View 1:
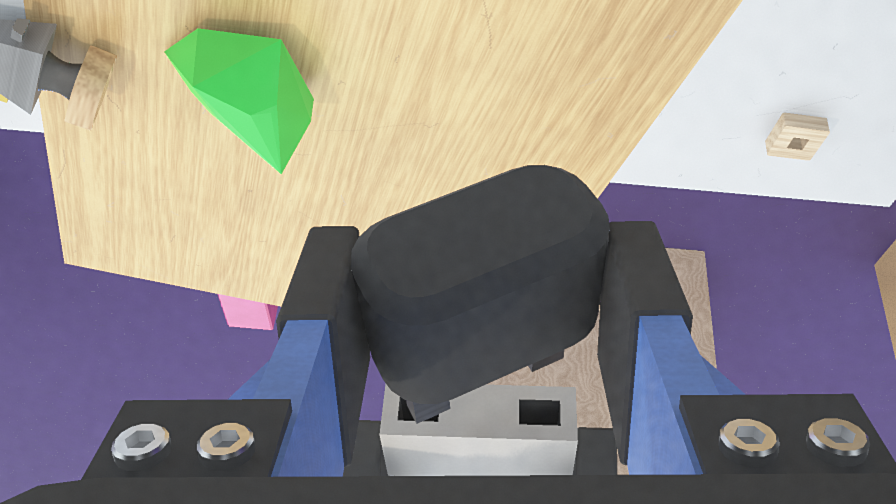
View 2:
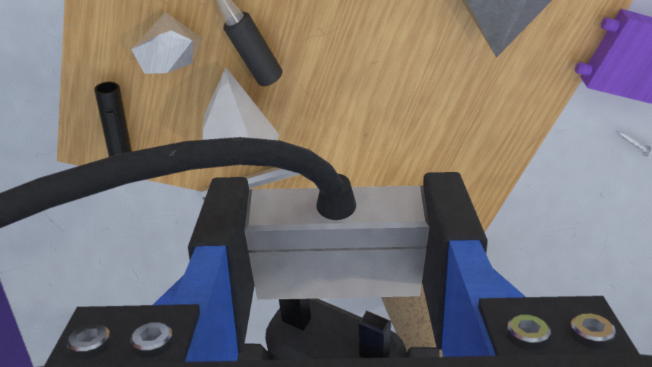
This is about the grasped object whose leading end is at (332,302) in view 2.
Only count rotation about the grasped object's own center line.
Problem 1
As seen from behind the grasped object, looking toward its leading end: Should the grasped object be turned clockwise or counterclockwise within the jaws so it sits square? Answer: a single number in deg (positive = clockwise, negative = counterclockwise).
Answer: 26
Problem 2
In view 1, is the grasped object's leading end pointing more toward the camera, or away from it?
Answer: Away
